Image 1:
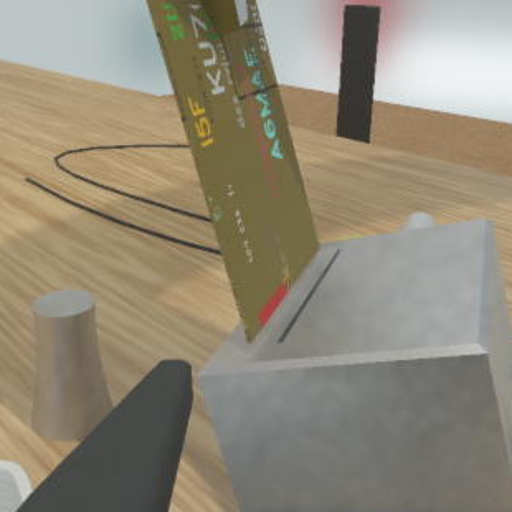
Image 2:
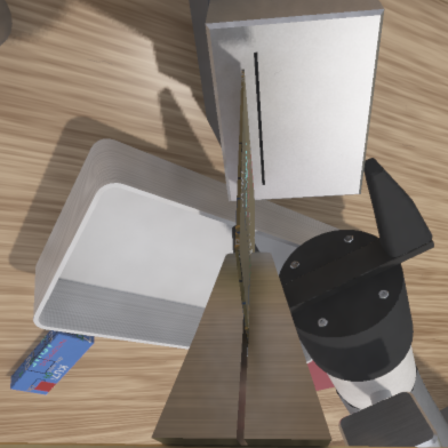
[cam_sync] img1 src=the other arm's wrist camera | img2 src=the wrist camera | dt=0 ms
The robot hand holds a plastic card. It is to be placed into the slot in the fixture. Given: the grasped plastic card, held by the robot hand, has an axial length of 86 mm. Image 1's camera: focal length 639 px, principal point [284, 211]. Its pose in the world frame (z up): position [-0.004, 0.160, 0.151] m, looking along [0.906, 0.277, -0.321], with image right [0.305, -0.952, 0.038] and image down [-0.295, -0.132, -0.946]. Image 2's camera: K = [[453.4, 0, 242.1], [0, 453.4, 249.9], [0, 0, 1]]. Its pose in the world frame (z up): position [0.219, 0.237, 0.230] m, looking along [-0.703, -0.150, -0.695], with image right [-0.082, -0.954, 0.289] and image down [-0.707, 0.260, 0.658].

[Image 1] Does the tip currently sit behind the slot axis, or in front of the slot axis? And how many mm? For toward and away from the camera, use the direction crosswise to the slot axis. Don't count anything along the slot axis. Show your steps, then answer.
Image 1: tip at [289, 288], slot at [314, 288]
Image 2: tip at [248, 139], slot at [260, 126]
Let g be the gap along the axis, d the offset away from image 1's camera, and s the offset to the right in image 1
s ≈ -5.7 mm
In image 1 it looks 1.4 mm out along the axis: 0.94 g + 0.34 d + 0.01 s = 1.4
In image 2 it looks 4.9 mm out along the axis: 0.49 g - 0.8 d - 0.35 s = 4.9
Solving: g = 2.3 mm, d = -2.2 mm
Final answer: 2.2 mm in front
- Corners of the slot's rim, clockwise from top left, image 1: [336, 251], [341, 250], [283, 339], [278, 340]
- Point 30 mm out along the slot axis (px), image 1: [283, 170]
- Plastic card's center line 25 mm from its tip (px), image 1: [262, 189]
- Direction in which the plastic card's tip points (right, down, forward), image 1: [0.25, 0.94, 0.22]
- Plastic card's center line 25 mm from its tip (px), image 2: [248, 179]
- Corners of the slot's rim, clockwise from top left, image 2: [253, 55], [257, 55], [265, 182], [261, 182]
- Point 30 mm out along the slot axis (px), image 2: [261, 173]
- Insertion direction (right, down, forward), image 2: [0.01, -0.71, 0.71]
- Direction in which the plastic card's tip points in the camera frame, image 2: [0.01, -0.71, 0.71]
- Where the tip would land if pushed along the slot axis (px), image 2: [248, 136]
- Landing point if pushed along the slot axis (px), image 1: [292, 297]

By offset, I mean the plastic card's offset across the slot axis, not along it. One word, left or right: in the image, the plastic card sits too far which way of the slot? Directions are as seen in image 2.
left

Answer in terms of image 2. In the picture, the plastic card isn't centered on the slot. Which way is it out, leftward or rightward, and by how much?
Leftward, 4.2 mm
